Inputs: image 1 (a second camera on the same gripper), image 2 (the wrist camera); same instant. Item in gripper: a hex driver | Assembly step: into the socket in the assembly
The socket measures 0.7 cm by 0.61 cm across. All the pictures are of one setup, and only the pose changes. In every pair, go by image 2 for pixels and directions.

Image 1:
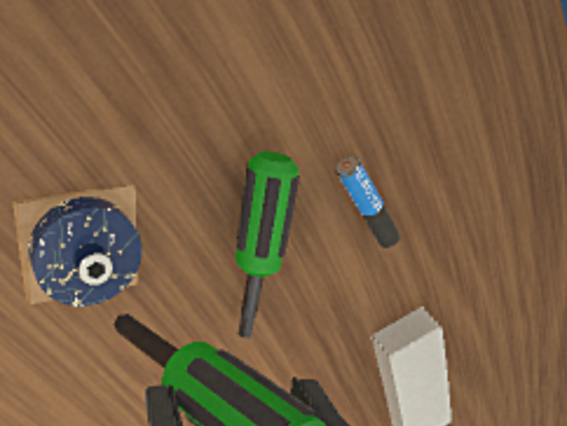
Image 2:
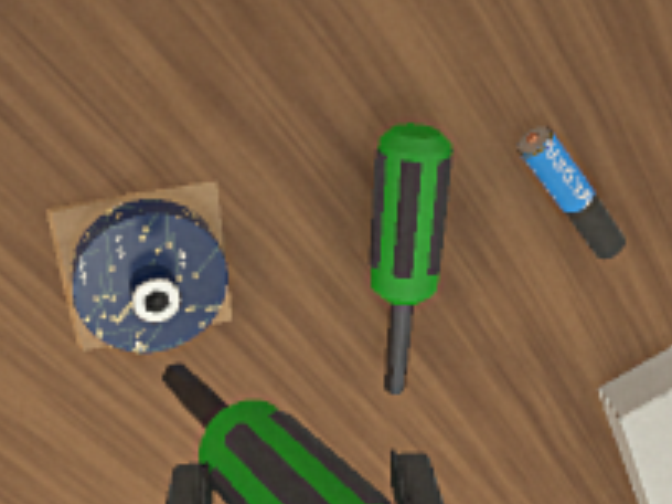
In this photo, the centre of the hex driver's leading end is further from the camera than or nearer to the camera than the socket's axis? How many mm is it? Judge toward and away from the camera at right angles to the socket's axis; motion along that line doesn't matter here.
1.8 mm further

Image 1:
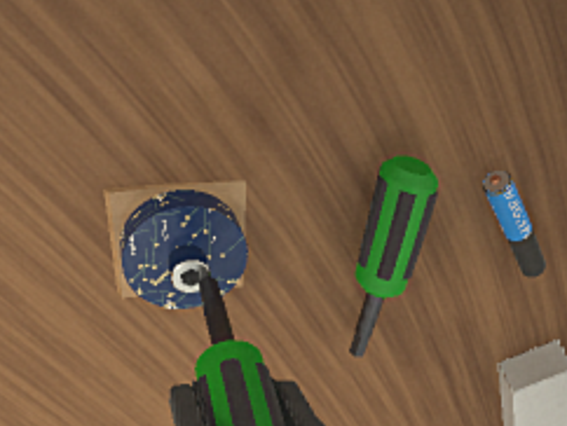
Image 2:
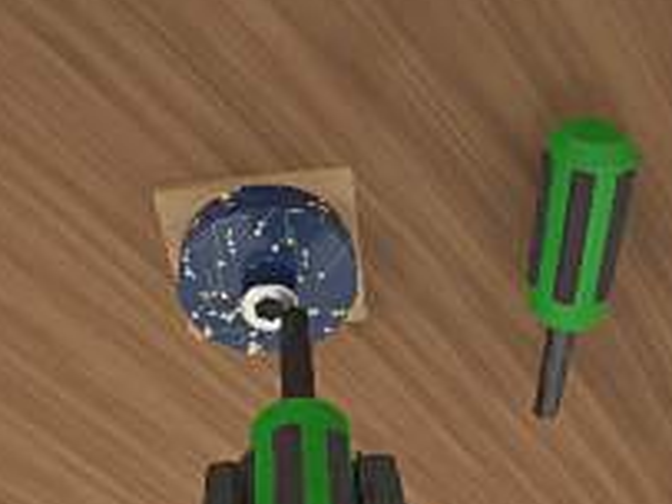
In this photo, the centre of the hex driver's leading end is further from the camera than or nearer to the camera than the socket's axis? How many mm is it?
2.0 mm further
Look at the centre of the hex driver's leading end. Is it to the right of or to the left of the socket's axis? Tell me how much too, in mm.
5.1 mm right

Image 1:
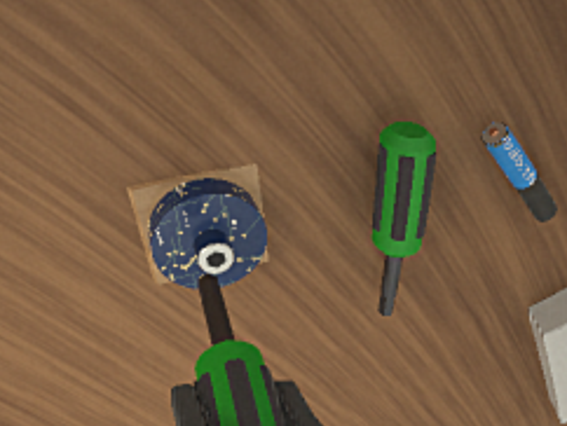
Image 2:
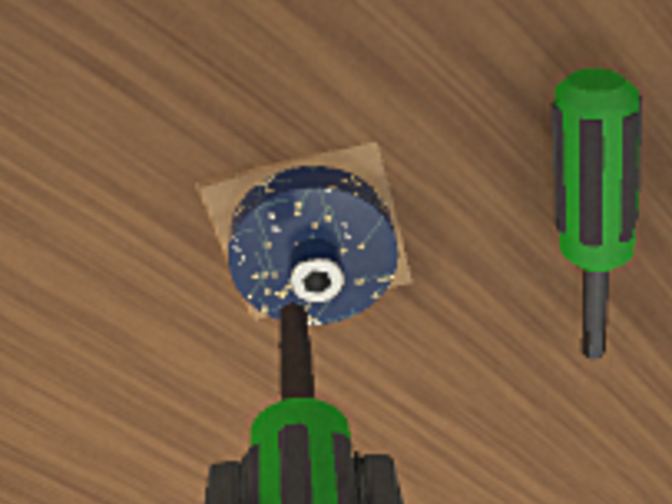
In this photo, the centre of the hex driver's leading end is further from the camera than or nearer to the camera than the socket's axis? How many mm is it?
2.9 mm nearer
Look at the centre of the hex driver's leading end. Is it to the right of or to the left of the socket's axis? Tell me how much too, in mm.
5.6 mm left

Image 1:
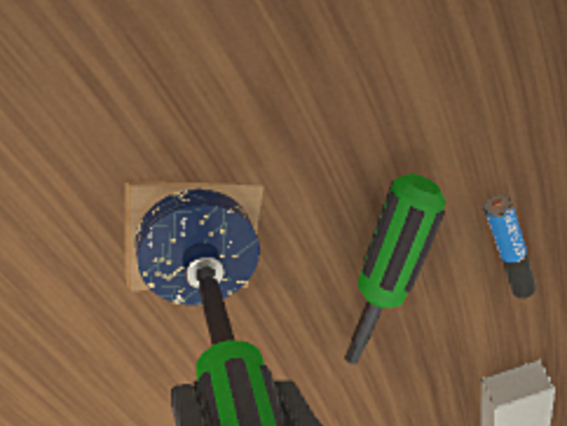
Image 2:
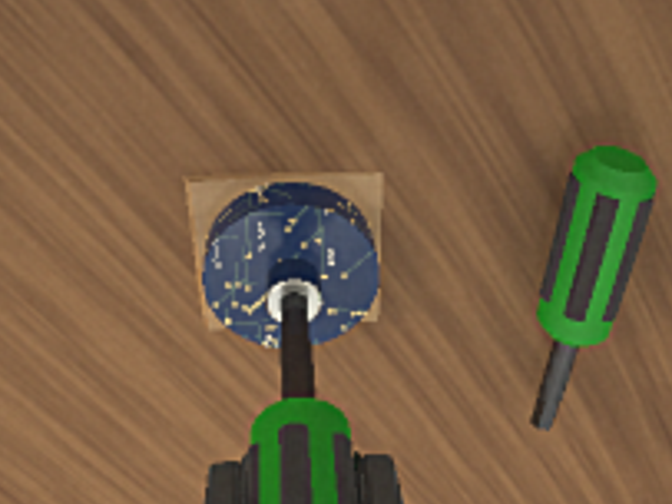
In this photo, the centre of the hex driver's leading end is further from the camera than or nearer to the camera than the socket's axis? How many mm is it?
0.0 mm
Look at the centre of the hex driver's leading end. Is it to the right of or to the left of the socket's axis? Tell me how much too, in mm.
0.0 mm
